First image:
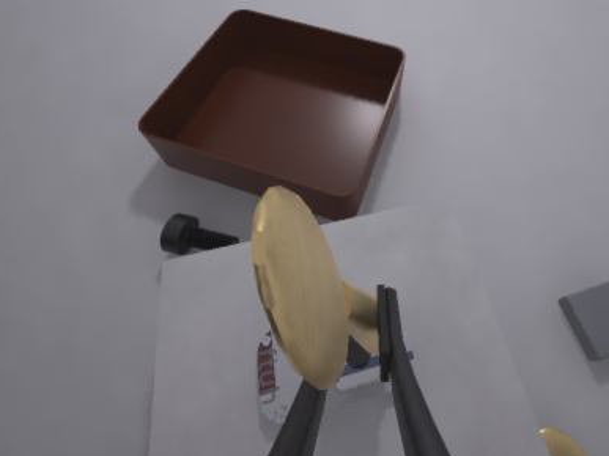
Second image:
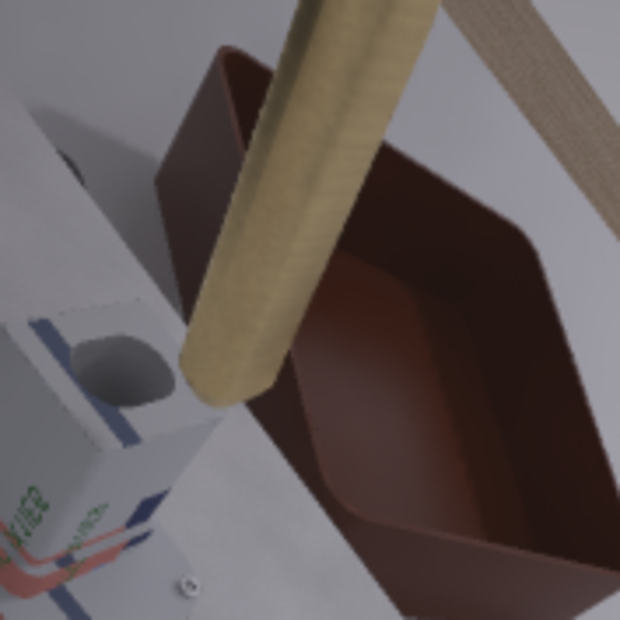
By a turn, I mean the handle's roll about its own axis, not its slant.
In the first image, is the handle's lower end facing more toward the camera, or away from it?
Away
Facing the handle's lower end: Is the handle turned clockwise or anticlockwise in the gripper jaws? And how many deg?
Clockwise, 14.3°
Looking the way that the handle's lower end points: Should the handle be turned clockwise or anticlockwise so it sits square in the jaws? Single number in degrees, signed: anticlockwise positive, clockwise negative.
-14.3
